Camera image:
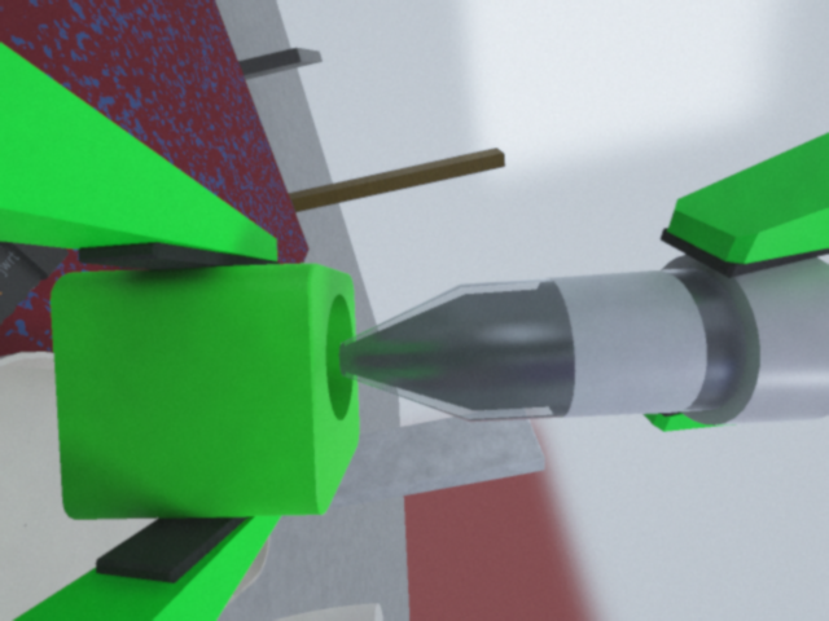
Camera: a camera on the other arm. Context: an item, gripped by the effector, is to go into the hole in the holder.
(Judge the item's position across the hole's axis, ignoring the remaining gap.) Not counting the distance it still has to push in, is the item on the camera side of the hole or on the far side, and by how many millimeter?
On the camera side, 12 mm.

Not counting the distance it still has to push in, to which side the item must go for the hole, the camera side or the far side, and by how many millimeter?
To the far side, 12 mm.

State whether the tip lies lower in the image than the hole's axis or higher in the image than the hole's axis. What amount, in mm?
1 mm lower

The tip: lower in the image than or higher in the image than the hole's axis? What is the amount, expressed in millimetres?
1 mm lower

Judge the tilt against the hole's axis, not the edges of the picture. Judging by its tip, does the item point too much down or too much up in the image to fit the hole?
down

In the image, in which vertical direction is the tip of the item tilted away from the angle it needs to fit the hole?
Down
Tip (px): (343, 359)
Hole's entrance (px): (342, 356)
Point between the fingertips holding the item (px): (662, 329)
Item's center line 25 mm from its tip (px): (492, 350)
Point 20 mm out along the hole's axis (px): (441, 352)
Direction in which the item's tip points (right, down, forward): [-1.00, 0.07, 0.05]
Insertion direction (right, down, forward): [-1.00, 0.04, 0.03]
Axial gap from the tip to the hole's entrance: 3 mm
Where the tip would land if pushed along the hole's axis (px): (326, 359)
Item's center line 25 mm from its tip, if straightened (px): (491, 354)
